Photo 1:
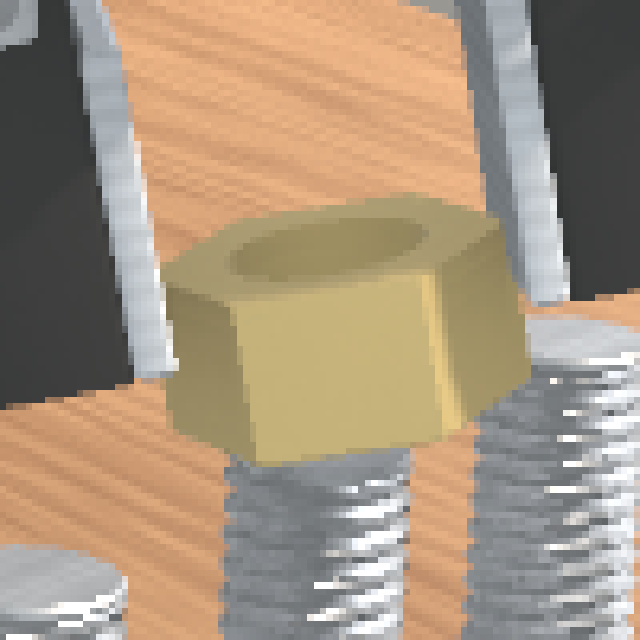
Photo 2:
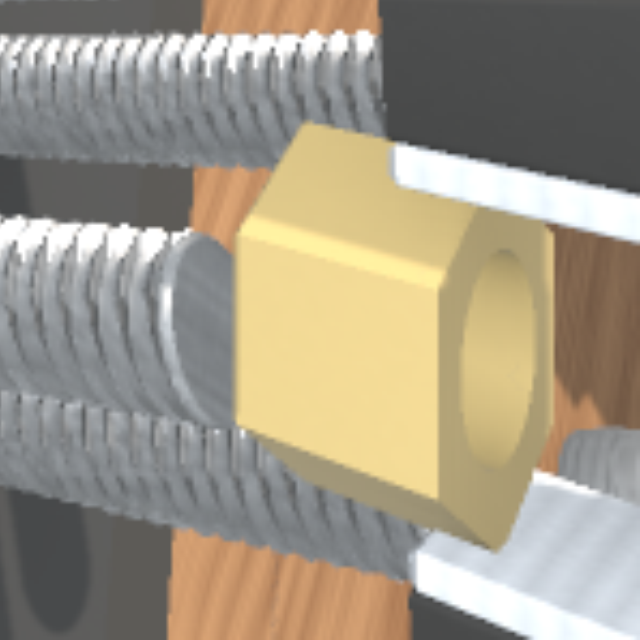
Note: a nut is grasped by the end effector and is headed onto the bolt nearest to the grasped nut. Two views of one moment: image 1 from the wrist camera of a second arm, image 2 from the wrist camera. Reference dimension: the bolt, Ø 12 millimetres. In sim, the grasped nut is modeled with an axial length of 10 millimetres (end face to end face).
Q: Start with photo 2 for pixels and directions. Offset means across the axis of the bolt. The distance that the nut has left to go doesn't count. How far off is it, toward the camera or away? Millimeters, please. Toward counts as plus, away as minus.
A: -3.2 mm

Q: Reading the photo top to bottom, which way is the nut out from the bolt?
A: Toward the top

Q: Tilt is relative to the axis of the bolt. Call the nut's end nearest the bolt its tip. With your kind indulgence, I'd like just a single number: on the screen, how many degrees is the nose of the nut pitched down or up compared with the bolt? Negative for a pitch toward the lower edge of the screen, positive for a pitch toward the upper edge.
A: +11°

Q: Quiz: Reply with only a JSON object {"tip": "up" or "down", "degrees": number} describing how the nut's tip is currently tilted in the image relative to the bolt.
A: {"tip": "up", "degrees": 11}

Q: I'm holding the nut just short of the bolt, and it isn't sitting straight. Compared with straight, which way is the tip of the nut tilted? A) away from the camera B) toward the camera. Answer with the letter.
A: B
